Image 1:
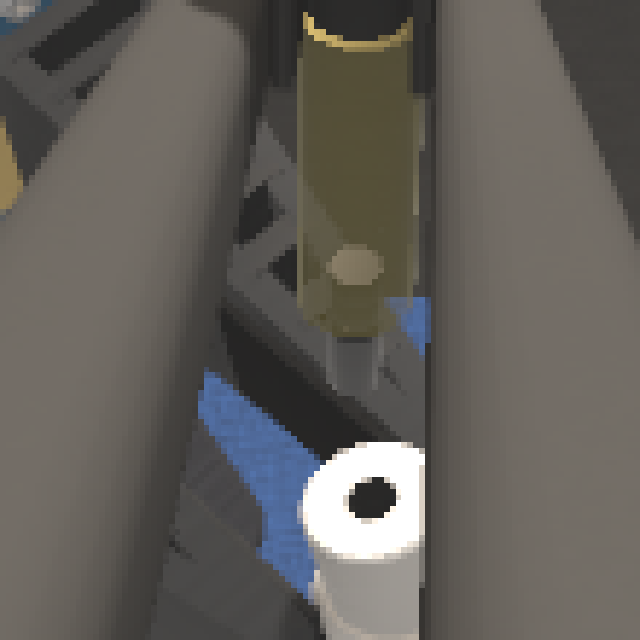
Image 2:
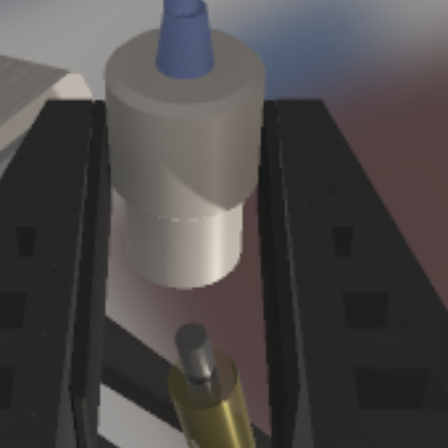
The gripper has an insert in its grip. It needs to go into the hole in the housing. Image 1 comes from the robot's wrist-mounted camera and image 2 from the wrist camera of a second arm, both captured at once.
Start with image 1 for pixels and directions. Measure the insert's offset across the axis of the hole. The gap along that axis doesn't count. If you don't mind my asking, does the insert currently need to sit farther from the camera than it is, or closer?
farther
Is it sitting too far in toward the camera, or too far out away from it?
Too far in toward the camera
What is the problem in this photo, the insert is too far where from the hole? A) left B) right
B
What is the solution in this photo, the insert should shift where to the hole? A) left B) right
A
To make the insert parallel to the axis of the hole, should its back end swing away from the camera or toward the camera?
Away
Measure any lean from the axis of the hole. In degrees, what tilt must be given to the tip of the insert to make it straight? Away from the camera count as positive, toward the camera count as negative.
-3°
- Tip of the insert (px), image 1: [353, 378]
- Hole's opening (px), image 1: [372, 498]
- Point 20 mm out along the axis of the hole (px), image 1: [316, 333]
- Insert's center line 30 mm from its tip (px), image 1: [359, 82]
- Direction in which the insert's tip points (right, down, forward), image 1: [0.02, 0.77, 0.63]
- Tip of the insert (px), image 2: [190, 336]
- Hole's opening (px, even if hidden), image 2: [183, 249]
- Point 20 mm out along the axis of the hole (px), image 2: [182, 374]
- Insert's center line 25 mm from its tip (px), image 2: [220, 441]
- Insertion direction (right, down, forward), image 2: [0.01, -0.81, -0.59]
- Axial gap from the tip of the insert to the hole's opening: 15 mm
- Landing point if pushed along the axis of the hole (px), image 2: [192, 238]
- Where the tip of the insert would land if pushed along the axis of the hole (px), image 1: [394, 502]
